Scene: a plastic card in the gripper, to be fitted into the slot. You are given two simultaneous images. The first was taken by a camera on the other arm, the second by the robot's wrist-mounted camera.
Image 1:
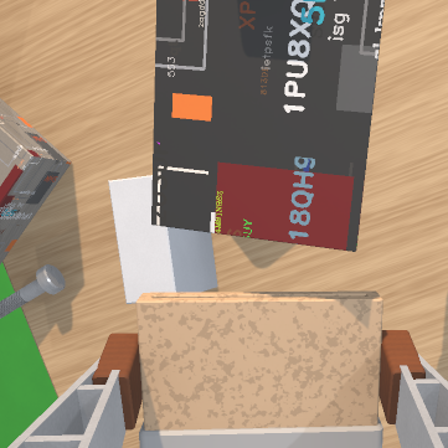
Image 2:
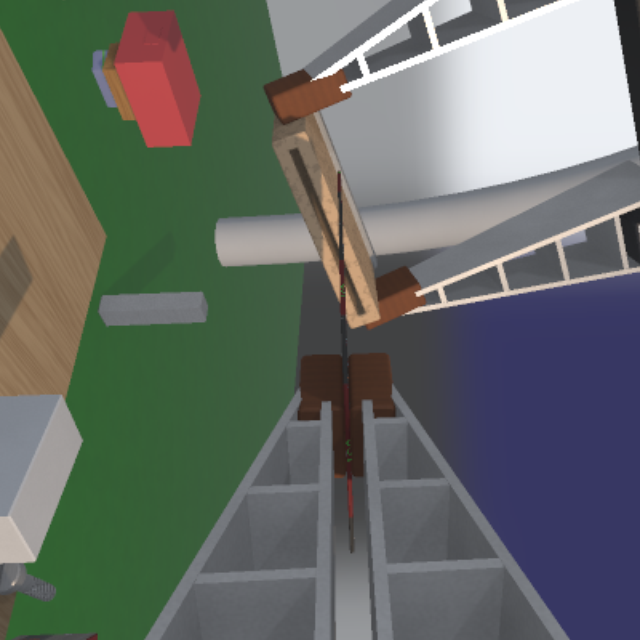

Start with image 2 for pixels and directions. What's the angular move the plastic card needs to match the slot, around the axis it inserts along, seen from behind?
18 degrees counterclockwise

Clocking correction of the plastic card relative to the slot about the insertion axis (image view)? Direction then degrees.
CCW 18 deg

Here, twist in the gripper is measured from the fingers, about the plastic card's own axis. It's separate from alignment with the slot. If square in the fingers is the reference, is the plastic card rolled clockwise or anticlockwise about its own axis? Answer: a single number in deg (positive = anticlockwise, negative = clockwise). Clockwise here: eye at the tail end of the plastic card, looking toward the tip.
0

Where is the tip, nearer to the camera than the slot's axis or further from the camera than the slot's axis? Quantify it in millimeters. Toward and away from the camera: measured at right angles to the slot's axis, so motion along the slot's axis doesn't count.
Further, 1.6 mm

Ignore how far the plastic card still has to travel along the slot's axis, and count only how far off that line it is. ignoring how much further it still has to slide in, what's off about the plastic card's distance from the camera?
it's too far

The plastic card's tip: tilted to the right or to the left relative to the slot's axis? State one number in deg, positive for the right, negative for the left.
1

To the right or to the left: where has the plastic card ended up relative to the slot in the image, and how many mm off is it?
To the right, 3.2 mm

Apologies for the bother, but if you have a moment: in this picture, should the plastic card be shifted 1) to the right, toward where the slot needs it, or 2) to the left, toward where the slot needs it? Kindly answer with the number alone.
2

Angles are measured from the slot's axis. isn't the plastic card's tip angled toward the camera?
no

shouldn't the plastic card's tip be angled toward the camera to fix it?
yes
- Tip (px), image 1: x=250, y=237
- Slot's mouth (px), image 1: x=261, y=295
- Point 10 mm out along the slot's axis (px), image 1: x=260, y=257
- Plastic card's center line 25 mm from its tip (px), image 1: x=257, y=134
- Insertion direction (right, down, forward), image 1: [-0.01, 0.96, 0.29]
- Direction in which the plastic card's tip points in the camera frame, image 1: [-0.09, 0.95, 0.29]
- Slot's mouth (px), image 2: x=329, y=237
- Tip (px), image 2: x=342, y=266
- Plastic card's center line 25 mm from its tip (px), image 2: x=343, y=305
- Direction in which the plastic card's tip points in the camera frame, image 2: [-0.10, -0.49, 0.87]
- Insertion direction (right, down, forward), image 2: [-0.12, -0.56, 0.82]
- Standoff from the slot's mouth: 15.5 mm
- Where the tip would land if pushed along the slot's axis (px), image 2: x=340, y=242
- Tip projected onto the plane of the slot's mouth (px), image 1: x=251, y=298
